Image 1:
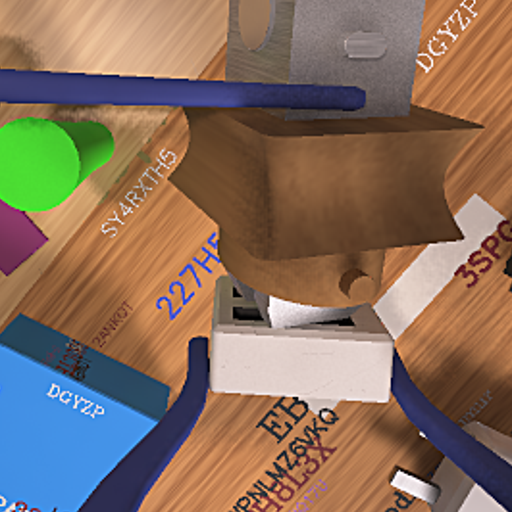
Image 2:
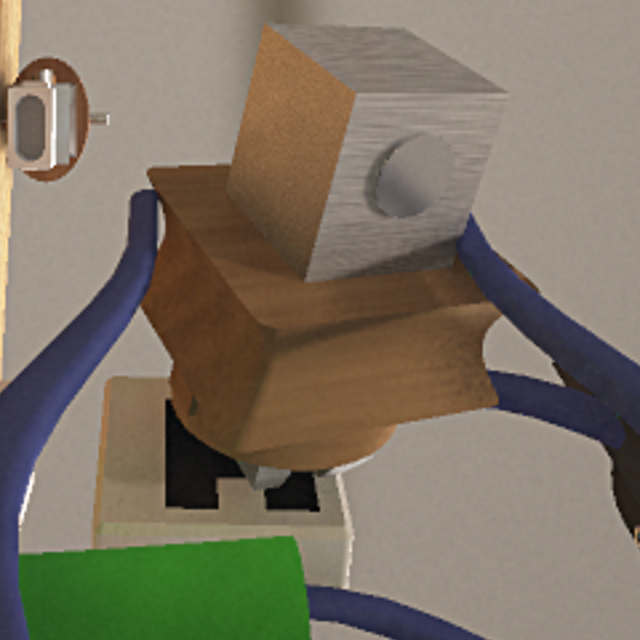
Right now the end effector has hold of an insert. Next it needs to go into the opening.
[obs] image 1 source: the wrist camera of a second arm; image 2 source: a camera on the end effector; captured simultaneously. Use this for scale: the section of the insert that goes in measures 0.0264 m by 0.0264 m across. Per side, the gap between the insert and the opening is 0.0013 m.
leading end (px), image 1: (291, 304)
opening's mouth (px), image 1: (288, 304)
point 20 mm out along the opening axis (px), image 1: (293, 228)
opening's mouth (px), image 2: (237, 451)
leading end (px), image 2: (274, 443)
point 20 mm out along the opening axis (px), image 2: (242, 369)
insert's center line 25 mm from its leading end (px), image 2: (303, 340)
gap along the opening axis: 2.3 mm
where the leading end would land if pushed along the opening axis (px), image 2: (273, 452)
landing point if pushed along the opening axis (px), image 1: (290, 313)
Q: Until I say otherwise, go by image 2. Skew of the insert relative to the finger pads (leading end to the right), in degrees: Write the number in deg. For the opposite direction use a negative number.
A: -10
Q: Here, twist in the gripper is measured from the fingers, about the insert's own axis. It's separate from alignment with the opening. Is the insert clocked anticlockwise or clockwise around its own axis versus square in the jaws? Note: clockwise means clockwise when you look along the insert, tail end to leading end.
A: anticlockwise
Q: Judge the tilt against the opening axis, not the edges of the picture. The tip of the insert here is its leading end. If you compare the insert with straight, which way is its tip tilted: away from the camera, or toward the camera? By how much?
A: Toward the camera, 2 degrees
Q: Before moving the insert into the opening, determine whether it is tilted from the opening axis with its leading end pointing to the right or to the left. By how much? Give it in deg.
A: 9 deg left
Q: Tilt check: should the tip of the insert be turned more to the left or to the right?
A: right
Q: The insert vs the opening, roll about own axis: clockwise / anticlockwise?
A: anticlockwise
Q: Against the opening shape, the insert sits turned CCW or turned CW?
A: CCW
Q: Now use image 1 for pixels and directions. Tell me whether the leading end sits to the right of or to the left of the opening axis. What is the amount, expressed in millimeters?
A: 0.6 mm right
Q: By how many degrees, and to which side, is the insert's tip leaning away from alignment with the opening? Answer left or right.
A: 2 degrees, left
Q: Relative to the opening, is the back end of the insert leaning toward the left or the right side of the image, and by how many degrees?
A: Toward the right side, 2 degrees
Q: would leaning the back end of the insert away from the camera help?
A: yes
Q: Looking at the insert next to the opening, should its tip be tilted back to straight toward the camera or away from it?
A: Its tip should be tilted back toward the camera.
